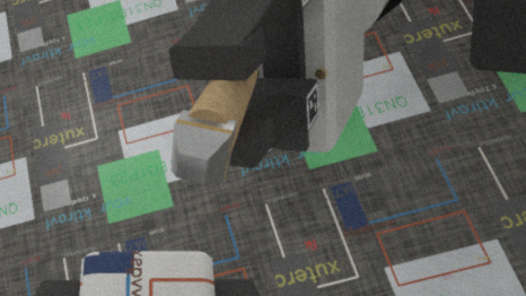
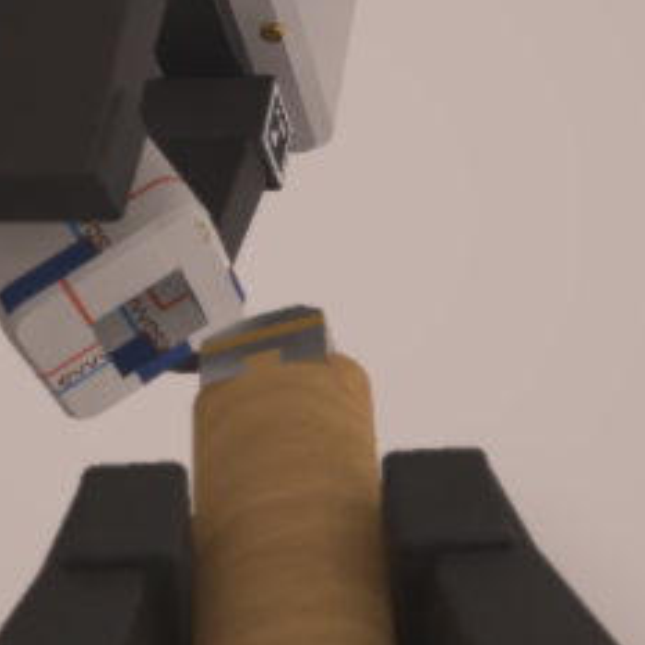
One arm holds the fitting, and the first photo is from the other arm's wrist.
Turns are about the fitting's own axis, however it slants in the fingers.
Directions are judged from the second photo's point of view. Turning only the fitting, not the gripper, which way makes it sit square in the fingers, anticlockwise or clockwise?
Clockwise
